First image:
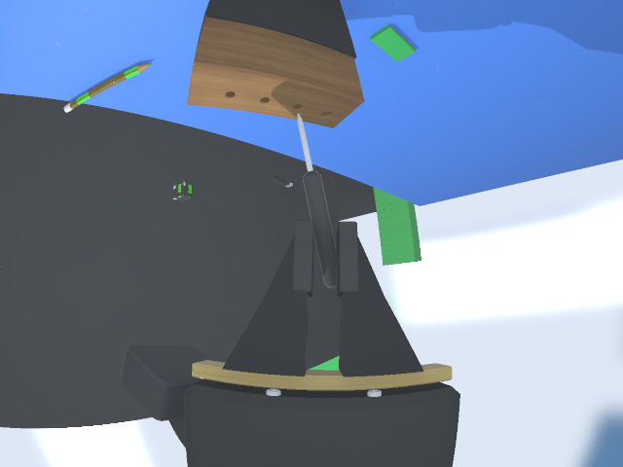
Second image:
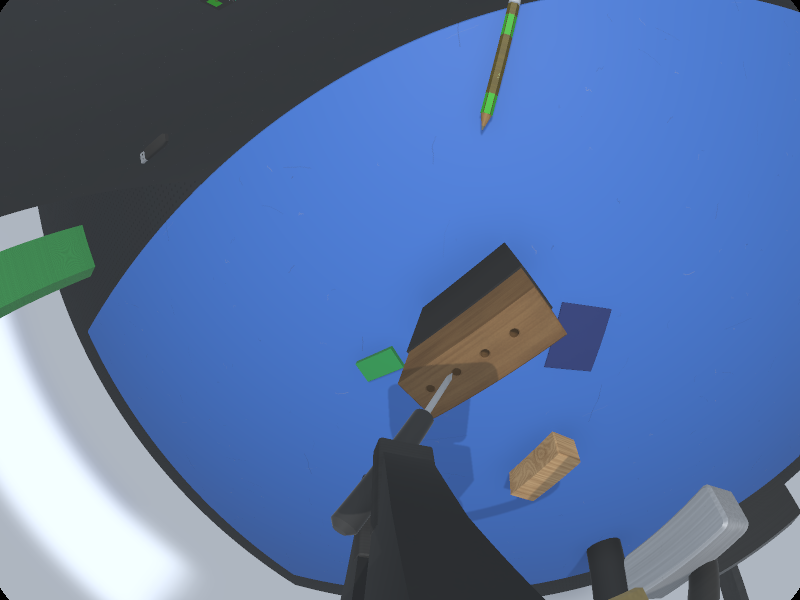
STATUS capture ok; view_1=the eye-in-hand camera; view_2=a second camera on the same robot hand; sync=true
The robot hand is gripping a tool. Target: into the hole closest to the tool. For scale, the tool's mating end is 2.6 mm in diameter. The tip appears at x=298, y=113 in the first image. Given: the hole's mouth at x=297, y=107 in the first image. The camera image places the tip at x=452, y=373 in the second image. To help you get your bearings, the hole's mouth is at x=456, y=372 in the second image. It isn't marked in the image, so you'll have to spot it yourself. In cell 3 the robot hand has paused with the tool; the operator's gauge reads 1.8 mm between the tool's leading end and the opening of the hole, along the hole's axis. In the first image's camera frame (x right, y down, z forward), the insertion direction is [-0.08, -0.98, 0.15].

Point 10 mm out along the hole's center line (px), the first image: x=298, y=125
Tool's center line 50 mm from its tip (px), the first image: x=320, y=219
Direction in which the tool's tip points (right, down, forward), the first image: [-0.20, -0.97, -0.11]
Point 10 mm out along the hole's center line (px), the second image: x=455, y=386
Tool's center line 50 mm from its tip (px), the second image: x=396, y=455
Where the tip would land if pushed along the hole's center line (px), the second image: x=452, y=371
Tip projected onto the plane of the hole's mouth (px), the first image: x=297, y=110

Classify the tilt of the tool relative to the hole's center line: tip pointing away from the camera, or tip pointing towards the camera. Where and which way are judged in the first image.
Towards

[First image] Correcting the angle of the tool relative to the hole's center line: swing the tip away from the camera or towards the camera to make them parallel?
Away

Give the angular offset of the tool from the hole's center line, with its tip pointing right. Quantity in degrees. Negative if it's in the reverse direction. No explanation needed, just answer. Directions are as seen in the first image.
-7

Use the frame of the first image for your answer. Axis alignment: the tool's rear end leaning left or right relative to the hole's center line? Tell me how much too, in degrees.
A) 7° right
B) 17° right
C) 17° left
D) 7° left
A

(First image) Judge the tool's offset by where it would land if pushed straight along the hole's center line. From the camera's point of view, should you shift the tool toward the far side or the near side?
The near side

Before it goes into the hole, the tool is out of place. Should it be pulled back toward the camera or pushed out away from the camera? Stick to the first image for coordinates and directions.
Pulled back

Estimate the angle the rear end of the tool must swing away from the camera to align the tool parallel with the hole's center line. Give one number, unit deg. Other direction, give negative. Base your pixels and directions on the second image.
-2

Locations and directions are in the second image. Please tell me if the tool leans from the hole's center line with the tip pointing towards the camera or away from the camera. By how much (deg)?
Towards, 2°

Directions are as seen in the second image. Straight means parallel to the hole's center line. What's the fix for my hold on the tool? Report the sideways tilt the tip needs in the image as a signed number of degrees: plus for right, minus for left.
-16°

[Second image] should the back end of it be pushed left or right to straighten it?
right
